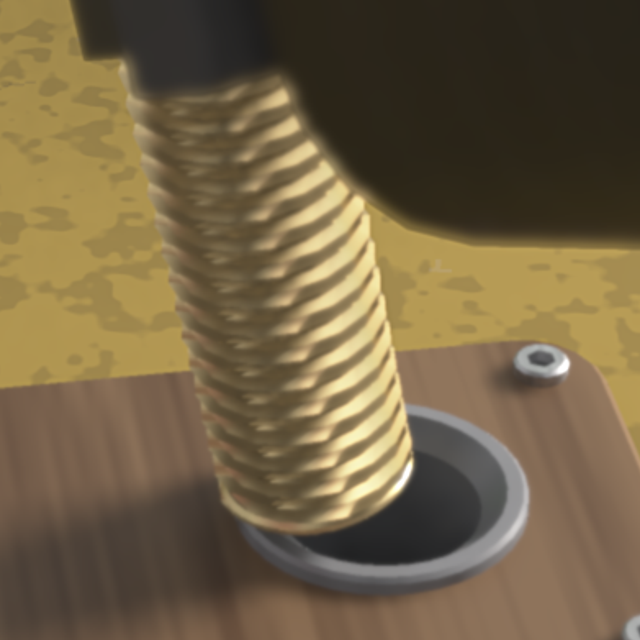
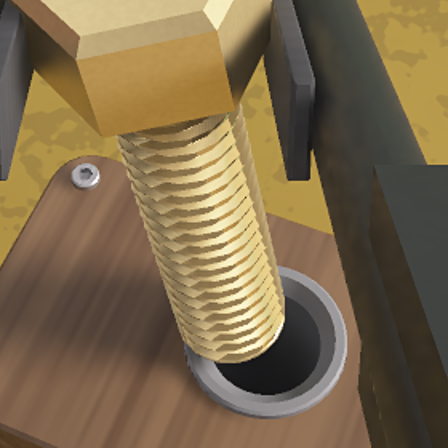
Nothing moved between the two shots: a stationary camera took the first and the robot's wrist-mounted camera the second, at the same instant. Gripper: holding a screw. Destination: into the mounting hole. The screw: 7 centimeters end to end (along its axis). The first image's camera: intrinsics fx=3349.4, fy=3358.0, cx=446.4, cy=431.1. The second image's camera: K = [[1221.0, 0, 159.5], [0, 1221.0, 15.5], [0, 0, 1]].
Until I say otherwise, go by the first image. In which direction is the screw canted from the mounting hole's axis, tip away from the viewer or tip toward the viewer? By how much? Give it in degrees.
0 deg
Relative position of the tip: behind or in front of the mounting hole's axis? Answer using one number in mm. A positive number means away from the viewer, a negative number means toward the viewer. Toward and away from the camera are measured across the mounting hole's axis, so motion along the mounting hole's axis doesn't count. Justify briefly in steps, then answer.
The first image: tip at (317, 476), mounting hole at (381, 486)
The second image: tip at (232, 317), mounting hole at (265, 335)
Let g be the gap along the axis, d the offset away from the first image's camera, and s the offset to the right in the first image
s ≈ -5.1 mm
In the first image it looks 0.6 mm out along the axis: 0.79 g + 0.61 d + 0.01 s = 0.6
In the second image it looks -4.9 mm across the axis (right is positive): 0.48 d + 0.88 s = -4.9
Solving: g = 1.5 mm, d = -0.9 mm
So: -0.9
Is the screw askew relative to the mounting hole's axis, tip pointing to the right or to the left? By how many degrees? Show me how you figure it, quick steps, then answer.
Tip at (317, 476)
30 mm back along its center line: (249, 158)
If it were straight, that would be at (324, 153)
The difference has a component of 74.9 px to the left
At about 13.54 px/mm, that's 74.9 / 13.54 = 5.5 mm
Its rear end leans asin(5.5 / 30) = 11° that way, so its tip points to the right
So: 11 deg right
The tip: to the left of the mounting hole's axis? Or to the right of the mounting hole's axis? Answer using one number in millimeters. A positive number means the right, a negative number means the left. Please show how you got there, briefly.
Tip at (317, 476), mounting hole at (381, 486)
Gap along the axis ≈ 1.5 mm
Pushed straight in, it lands at (317, 491)
Its miss has a component of 63.7 px to the left
Scale that way ≈ 12.56 px/mm
Offset = 63.7 / 12.56 = 5.1 mm
So: -5.1
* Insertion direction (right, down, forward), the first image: [-0.04, 0.80, 0.59]
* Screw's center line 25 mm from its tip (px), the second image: (203, 212)
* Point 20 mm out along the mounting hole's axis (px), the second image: (269, 266)
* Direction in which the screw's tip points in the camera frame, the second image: [0.19, 0.72, 0.67]
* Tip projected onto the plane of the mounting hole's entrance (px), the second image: (232, 322)
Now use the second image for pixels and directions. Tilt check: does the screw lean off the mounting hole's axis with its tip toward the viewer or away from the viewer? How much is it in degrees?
5 deg toward
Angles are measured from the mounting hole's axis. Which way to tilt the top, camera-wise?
Toward the camera.
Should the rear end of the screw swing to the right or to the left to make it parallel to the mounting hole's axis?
Right
